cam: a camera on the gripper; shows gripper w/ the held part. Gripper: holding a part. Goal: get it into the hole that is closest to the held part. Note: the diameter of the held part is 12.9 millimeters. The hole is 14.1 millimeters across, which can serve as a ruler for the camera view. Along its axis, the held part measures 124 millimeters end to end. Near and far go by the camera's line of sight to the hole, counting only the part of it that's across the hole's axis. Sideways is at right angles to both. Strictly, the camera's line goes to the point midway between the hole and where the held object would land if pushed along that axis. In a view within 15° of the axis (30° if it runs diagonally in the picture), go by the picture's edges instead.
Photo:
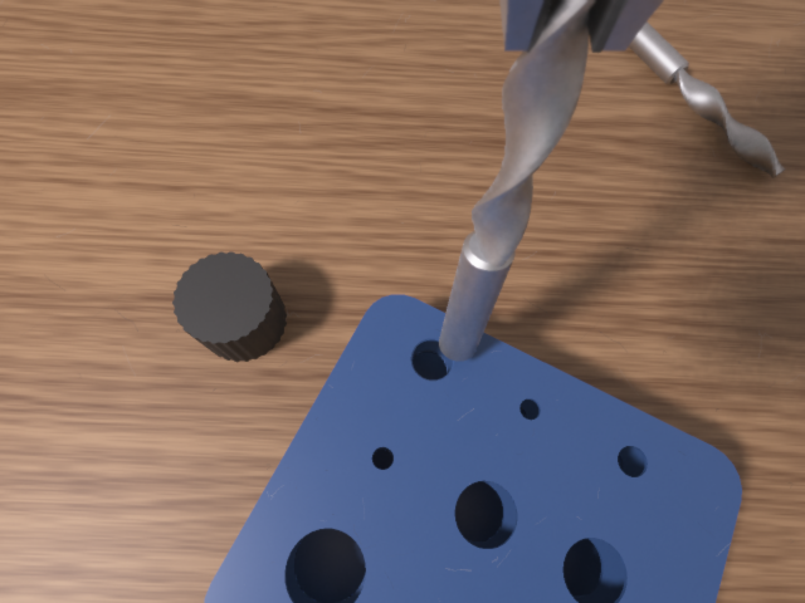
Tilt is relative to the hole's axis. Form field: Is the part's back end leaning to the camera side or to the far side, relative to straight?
The back end leans 10.1° to the far side.
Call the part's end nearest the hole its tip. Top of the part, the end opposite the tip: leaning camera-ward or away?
Away
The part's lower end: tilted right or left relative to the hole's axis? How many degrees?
Right, 5.3 degrees
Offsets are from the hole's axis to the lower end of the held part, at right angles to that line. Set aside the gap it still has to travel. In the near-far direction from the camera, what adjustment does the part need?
Move it nearer the camera.
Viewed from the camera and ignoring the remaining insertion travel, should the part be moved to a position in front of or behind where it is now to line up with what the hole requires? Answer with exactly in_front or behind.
in_front
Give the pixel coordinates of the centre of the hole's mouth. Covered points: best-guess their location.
(432, 359)
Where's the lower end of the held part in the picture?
(457, 345)
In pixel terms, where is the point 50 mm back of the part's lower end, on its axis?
(485, 259)
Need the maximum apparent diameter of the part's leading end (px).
31 px
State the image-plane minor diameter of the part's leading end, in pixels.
27 px
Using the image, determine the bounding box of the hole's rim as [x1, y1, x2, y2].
[412, 339, 453, 379]
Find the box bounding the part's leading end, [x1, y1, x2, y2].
[442, 331, 472, 359]
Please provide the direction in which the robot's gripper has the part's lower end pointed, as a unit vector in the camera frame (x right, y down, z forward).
[-0.05, 0.51, 0.86]
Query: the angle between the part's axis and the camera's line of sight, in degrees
27.2 degrees
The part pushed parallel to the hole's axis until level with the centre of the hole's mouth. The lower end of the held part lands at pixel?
(455, 347)
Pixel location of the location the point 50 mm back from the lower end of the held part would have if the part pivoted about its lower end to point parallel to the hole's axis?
(488, 294)
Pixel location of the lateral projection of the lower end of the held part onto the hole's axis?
(433, 357)
